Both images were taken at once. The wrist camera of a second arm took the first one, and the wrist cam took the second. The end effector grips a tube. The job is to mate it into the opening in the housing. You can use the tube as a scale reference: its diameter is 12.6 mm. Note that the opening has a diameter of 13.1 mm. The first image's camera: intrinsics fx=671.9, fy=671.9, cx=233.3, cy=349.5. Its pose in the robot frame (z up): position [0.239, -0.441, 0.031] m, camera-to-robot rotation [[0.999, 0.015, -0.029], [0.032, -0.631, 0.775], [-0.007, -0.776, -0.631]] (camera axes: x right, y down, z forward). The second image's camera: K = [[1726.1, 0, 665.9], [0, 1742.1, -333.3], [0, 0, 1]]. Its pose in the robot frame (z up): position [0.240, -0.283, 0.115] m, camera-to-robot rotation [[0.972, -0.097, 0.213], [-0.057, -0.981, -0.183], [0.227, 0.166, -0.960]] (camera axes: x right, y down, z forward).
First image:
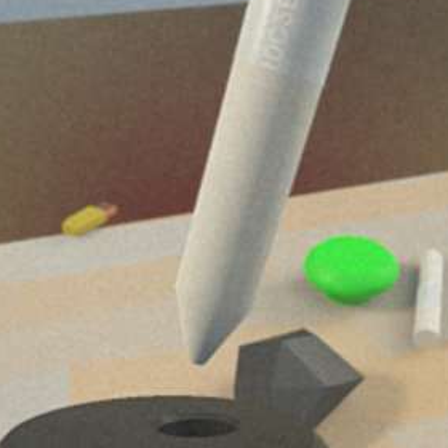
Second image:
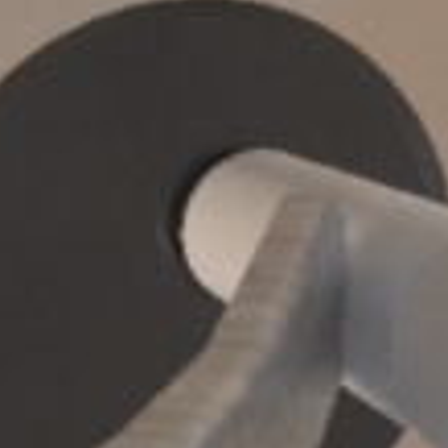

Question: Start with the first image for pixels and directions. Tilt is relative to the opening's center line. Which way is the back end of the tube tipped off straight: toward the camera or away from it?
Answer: The back end is tipped toward the camera.
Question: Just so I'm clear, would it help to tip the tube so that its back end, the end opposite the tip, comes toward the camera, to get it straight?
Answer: No
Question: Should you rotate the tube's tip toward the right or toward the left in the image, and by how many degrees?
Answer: Toward the right, 15°
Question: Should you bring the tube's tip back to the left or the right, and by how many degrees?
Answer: The right, 15°
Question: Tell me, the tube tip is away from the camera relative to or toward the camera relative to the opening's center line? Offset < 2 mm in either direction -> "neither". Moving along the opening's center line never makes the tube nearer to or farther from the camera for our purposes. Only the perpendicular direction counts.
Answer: neither
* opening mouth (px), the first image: [196, 424]
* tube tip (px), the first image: [196, 360]
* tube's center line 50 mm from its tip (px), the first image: [290, 30]
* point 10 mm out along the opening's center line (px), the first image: [196, 364]
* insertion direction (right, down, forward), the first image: [0.00, 0.99, 0.17]
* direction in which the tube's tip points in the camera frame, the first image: [-0.27, 0.89, 0.36]
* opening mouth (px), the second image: [235, 216]
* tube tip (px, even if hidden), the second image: [227, 210]
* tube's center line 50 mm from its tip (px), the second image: [400, 297]
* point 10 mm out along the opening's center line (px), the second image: [227, 211]
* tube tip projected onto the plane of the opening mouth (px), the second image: [234, 215]
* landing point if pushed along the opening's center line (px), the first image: [196, 424]
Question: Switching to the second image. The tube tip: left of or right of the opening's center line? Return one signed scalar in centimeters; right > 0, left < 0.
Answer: 0.00
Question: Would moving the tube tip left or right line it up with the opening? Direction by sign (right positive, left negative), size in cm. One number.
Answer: 0.00
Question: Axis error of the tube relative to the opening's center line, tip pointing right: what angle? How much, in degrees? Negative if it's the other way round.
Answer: -18
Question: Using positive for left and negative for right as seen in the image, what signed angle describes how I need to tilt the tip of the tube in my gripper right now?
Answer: -18°
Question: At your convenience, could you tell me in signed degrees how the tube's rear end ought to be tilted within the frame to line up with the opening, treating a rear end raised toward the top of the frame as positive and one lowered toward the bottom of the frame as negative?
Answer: +9°
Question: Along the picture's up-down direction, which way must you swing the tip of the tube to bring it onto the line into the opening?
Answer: Downward
